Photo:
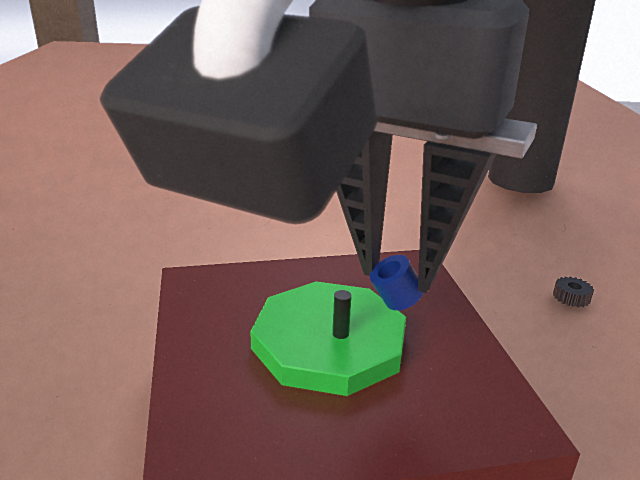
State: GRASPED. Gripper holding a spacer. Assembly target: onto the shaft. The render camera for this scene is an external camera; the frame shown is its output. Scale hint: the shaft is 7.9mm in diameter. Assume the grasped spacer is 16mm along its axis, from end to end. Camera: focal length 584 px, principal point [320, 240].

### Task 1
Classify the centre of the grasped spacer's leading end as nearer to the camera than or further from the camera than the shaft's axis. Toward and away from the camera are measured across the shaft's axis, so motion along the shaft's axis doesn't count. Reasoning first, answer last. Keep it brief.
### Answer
Lower end at [404, 295], shaft at [342, 294]
Gap along the axis ≈ 6.6 mm
Pushed straight on, it lands at [403, 308]
Its miss has a component of 7.7 px nearer to the camera
Scale that way ≈ 1.26 px/mm
Offset = 7.7 / 1.26 = 6.1 mm
Answer: Nearer
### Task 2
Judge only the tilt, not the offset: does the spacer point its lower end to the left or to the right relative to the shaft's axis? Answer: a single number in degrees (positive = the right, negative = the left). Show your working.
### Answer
Lower end at [404, 295]
10 mm back along its center line: [394, 279]
If it were straight, that would be at [407, 275]
The difference has a component of 12.0 px to the left
At about 2.38 px/mm, that's 12.0 / 2.38 = 5.0 mm
Its rear end leans asin(5.0 / 10) = 30° that way, so its lower end points to the right
Answer: 30
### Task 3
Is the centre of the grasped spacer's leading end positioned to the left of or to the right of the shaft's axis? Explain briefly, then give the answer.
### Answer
Lower end at [404, 295], shaft at [342, 294]
Gap along the axis ≈ 6.6 mm
Pushed straight on, it lands at [403, 308]
Its miss has a component of 61.5 px to the right
Scale that way ≈ 2.27 px/mm
Offset = 61.5 / 2.27 = 27.1 mm
Answer: Right
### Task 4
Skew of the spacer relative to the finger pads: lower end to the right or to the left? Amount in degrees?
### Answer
Right, 25°
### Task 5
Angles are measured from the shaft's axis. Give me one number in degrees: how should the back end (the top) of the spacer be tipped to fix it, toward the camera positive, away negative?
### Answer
-8°
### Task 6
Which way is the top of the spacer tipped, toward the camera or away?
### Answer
toward
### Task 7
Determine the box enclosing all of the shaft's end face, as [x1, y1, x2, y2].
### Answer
[334, 289, 351, 299]
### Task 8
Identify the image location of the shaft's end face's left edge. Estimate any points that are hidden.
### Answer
[334, 293]
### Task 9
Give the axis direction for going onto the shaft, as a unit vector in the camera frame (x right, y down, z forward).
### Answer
[-0.03, 0.88, 0.47]
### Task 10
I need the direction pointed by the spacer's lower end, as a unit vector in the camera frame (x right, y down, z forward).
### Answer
[0.49, 0.74, 0.46]
